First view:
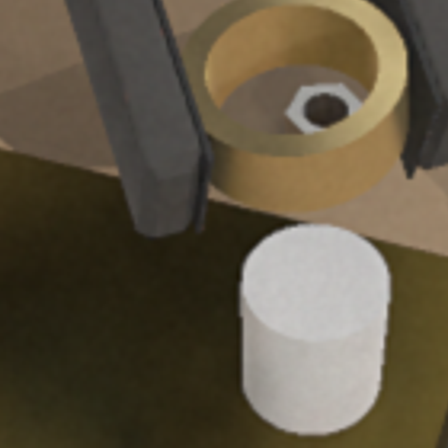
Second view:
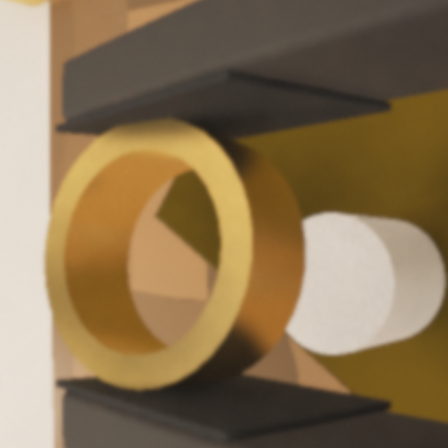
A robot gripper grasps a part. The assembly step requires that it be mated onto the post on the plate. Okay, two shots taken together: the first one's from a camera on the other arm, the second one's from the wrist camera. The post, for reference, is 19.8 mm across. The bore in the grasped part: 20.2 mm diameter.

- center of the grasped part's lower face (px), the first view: [297, 127]
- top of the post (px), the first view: [315, 281]
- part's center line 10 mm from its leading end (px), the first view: [292, 69]
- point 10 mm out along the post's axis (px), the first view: [318, 233]
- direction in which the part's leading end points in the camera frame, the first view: [0.08, 0.51, 0.86]
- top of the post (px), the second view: [329, 283]
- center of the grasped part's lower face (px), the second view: [198, 260]
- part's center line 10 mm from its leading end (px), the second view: [137, 251]
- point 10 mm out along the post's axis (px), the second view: [295, 286]
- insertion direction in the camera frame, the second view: [0.69, 0.00, 0.73]
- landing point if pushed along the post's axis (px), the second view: [329, 259]
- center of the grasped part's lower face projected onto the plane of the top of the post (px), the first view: [291, 287]
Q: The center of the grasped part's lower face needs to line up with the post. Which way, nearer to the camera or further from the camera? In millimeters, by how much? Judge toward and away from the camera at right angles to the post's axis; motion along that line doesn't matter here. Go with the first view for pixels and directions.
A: 1.2 mm further
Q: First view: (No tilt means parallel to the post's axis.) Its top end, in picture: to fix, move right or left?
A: right
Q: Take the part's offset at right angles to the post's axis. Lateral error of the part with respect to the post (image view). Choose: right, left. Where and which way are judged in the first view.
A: Left
